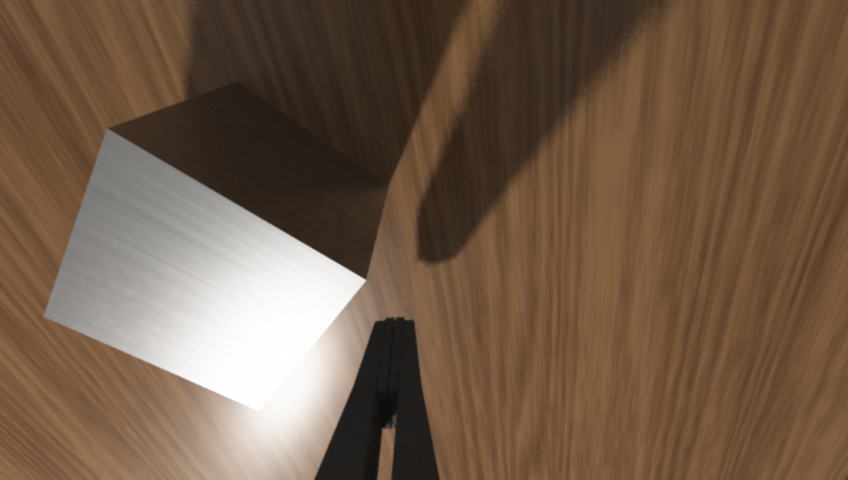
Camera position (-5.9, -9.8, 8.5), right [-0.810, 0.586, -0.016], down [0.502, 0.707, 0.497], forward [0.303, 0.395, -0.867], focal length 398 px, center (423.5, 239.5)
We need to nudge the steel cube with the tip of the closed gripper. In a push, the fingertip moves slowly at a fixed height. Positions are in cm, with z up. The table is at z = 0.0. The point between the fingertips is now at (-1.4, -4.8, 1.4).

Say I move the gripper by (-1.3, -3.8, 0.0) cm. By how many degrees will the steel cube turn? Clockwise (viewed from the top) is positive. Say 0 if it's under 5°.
-39
